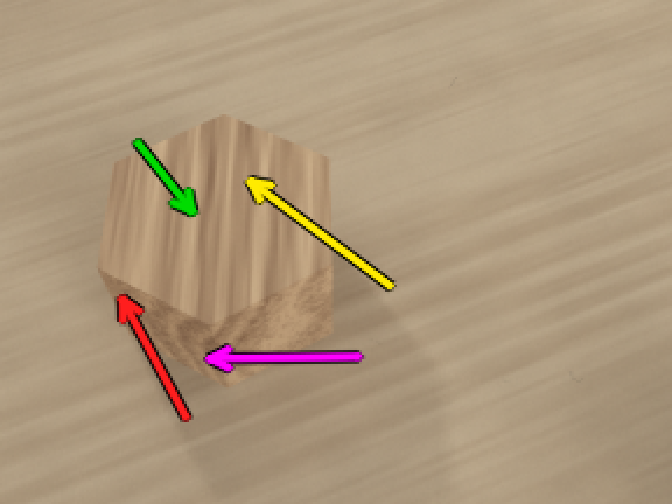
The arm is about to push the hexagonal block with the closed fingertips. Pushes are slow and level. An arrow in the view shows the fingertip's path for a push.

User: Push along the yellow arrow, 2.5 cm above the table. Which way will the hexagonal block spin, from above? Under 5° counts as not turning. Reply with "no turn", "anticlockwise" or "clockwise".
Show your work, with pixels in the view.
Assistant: The push goes from (390, 285) to (250, 181).
In the view, it goes mostly left.
The center of mass is at (226, 250). Projected to the push's height, it's at (221, 229).
The push's line passes above the center of mass.
Pushing left, above the center of mass, turns it counterclockwise.
Answer: anticlockwise
